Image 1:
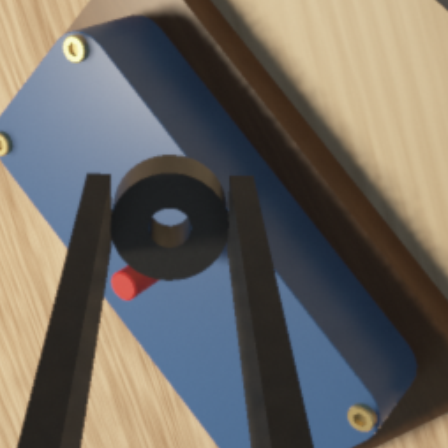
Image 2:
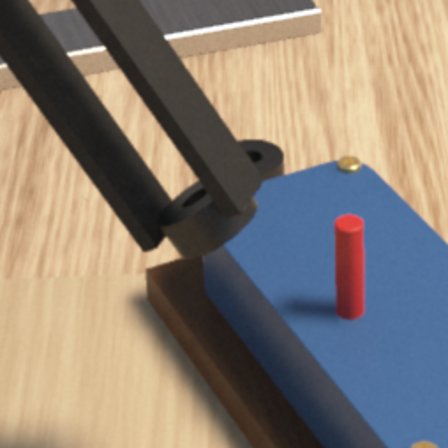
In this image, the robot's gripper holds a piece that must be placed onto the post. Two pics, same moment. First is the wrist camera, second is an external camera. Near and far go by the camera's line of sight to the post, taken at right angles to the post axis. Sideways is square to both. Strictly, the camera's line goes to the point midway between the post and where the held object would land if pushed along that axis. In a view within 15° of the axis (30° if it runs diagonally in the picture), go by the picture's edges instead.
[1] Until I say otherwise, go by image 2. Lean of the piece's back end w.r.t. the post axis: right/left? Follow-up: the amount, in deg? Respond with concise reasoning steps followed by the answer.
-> Leading end at (219, 230)
10 mm back along its center line: (194, 195)
If it were straight, that would be at (217, 192)
The difference has a component of 23.9 px left
At about 4.62 px/mm, that's 23.9 / 4.62 = 5.2 mm
Its back end leans asin(5.2 / 10) = 31° that way, so its leading end points right
Final answer: 31° left
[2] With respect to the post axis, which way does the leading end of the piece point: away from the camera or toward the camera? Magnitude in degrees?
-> 13° toward
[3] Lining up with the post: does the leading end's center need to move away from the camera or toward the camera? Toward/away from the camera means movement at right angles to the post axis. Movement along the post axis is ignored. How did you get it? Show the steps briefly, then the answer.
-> Image 2: leading end at (219, 230), post at (349, 221)
Image 1: leading end at (170, 207), post at (122, 286)
Let g be the gap along the axis, d the offset away from image 2's camera, and s the offset to the right in image 2
s ≈ -29.2 mm
In image 2 it looks -1.6 mm out along the axis: 0.82 g + 0.57 d + 0.03 s = -1.6
In image 1 it looks -7.4 mm across the axis (down is positive): 0.94 d - 0.34 s = -7.4
Solving: g = 11.9 mm, d = -18.4 mm
Final answer: away
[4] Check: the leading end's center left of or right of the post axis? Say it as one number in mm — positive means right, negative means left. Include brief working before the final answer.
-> Leading end at (219, 230), post at (349, 221)
Gap along the axis ≈ 11.9 mm
Pushed straight on, it lands at (222, 274)
Its miss has a component of 128.3 px left
Scale that way ≈ 4.4 px/mm
Offset = 128.3 / 4.4 = 29.2 mm
Final answer: -29.2
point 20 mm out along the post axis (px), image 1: (62, 326)
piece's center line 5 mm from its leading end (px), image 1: (169, 218)
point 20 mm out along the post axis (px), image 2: (348, 149)
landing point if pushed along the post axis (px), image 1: (204, 186)
